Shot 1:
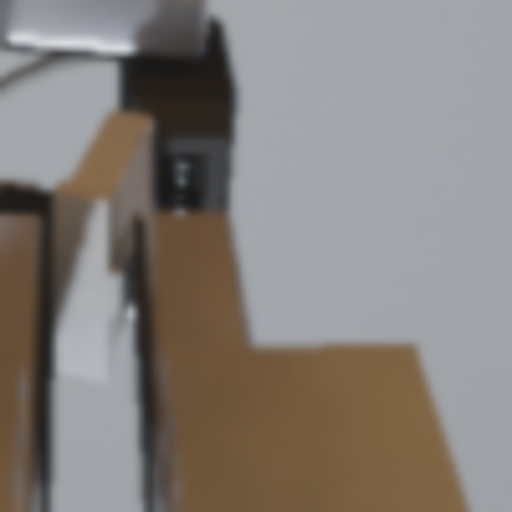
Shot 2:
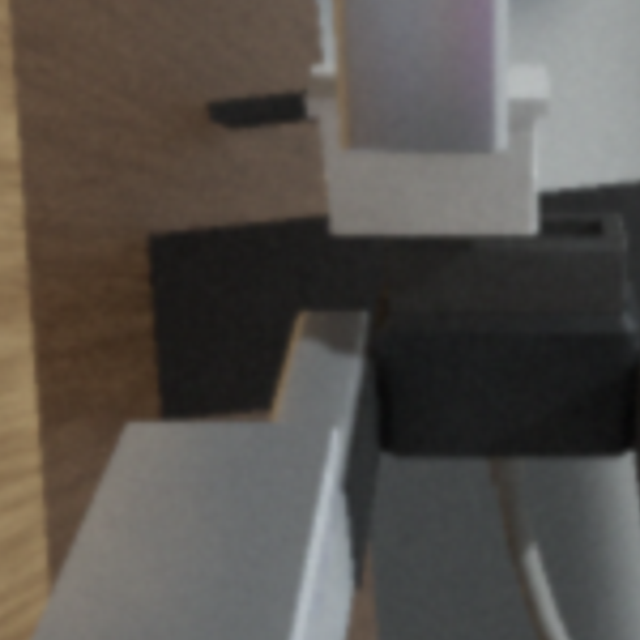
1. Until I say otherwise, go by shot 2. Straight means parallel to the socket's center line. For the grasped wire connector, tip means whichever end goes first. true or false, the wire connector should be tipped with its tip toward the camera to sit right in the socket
true
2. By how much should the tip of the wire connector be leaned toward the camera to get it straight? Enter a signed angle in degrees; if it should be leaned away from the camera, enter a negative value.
17.8°
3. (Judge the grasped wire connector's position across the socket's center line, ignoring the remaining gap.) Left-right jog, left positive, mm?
-7.1 mm
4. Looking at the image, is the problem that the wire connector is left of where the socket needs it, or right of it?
It's left of it.
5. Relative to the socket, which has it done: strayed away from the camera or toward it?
toward
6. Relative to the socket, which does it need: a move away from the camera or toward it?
away
